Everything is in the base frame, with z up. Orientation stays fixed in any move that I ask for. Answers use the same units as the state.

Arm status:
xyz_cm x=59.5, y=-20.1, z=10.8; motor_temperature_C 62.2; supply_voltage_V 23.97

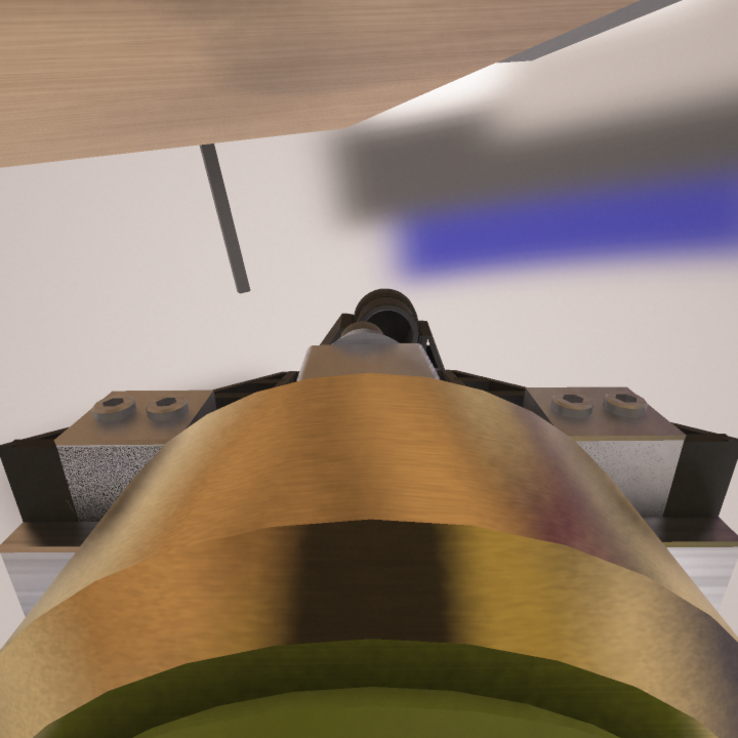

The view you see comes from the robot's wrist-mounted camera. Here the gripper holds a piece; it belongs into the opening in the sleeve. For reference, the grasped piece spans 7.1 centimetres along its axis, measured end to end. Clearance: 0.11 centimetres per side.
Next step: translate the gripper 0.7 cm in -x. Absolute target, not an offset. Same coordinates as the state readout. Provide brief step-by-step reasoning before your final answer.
Now at x=59.5, y=-20.1, z=10.8
Move by x=-0.7, y=0.0, z=0.0
x: 59.5 - 0.7 = 58.8
y: -20.1 + 0.0 = -20.1
z: 10.8 + 0.0 = 10.8
So: x=58.8, y=-20.1, z=10.8
